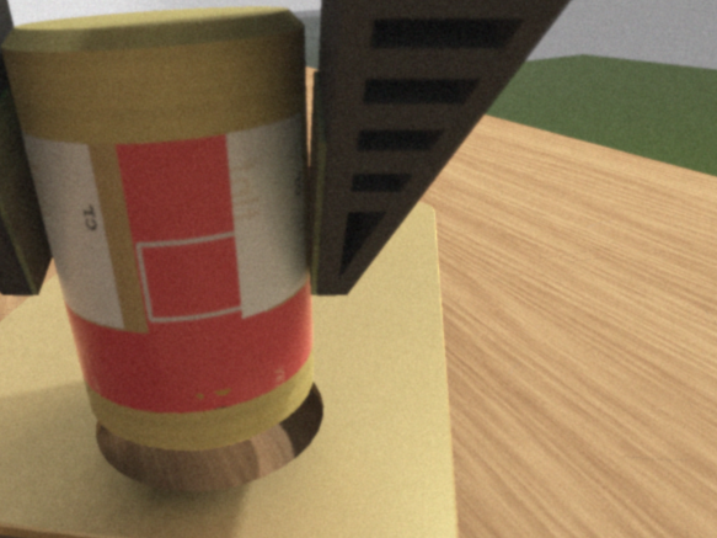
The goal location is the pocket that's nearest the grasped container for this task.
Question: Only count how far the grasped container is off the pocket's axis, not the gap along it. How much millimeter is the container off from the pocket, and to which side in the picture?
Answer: 0.7 mm to the left
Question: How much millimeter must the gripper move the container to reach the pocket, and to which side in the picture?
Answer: 0.7 mm to the right
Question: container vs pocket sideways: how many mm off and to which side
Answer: 0.7 mm, left
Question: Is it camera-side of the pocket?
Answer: Yes.
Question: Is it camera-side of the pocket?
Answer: Yes.
